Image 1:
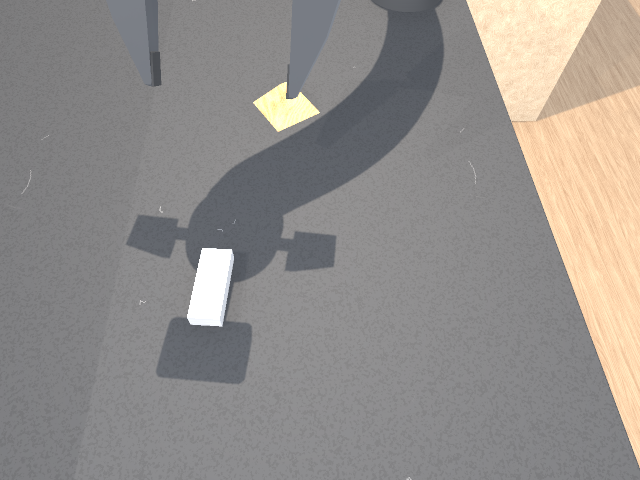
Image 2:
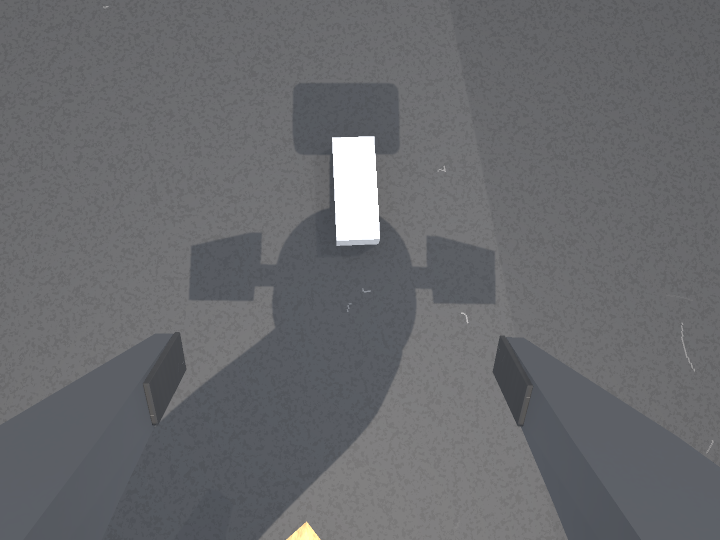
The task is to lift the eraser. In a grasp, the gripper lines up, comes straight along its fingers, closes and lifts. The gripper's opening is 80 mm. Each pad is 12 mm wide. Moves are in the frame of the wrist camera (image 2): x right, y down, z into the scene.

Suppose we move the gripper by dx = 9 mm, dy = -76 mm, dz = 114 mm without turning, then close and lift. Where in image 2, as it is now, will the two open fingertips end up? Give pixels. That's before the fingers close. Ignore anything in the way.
(290, 161) and (445, 164)

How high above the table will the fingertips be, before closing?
11 mm

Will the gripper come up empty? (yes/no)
no

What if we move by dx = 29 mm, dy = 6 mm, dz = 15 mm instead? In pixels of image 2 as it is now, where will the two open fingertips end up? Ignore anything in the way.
(305, 362) and (577, 364)

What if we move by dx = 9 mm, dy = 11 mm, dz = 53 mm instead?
(265, 352) and (477, 354)
